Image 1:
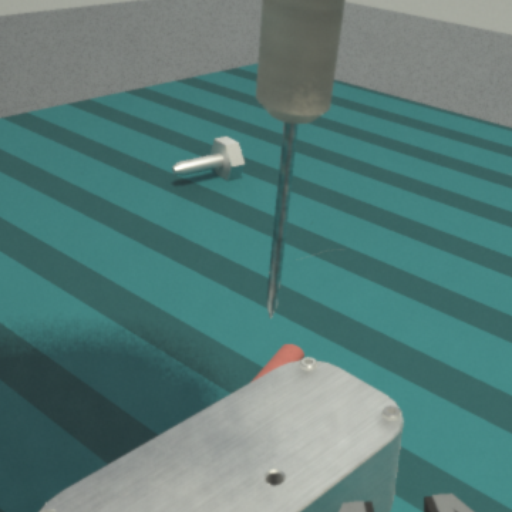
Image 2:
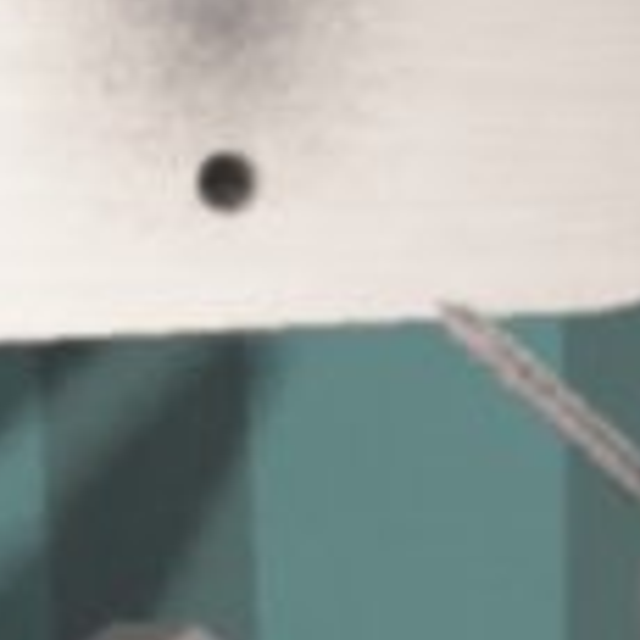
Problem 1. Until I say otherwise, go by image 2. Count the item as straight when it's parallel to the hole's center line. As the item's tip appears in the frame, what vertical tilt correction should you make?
Tip tilted down
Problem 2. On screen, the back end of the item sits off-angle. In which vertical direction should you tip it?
Up
